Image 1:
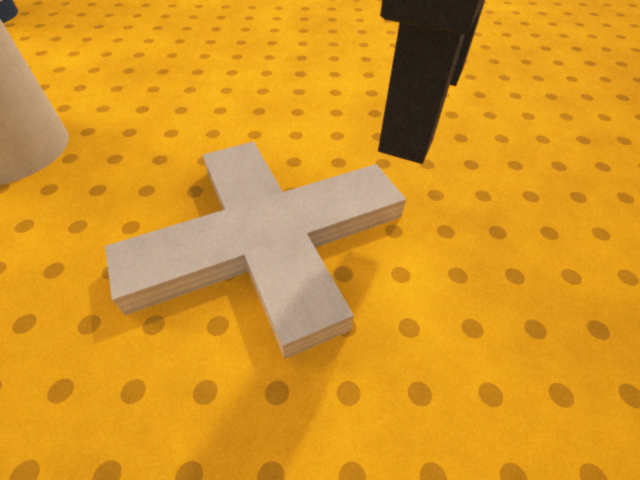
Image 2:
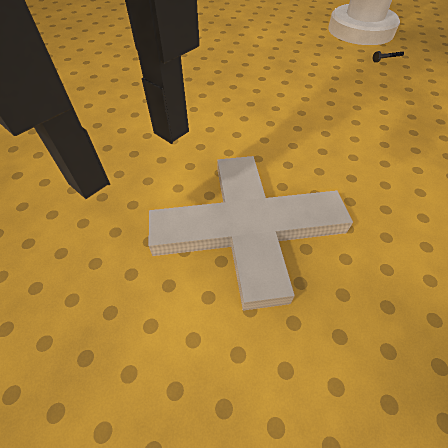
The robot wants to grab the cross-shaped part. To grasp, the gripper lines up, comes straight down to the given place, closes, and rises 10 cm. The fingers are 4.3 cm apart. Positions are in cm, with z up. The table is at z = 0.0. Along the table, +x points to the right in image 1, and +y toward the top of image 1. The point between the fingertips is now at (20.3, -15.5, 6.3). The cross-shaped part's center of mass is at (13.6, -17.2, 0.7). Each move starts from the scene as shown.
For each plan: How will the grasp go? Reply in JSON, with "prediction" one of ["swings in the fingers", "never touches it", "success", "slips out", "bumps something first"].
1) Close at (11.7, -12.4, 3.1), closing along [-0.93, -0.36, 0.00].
{"prediction": "never touches it"}
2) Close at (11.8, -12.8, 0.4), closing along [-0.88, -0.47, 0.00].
{"prediction": "success"}
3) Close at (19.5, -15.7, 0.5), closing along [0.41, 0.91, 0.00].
{"prediction": "slips out"}
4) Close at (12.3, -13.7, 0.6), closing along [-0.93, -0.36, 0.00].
{"prediction": "success"}
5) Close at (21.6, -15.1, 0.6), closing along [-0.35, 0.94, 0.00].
{"prediction": "never touches it"}
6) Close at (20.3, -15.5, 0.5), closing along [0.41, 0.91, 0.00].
{"prediction": "slips out"}
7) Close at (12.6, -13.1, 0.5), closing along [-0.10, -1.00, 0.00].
{"prediction": "bumps something first"}
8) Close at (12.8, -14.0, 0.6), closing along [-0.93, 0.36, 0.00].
{"prediction": "bumps something first"}
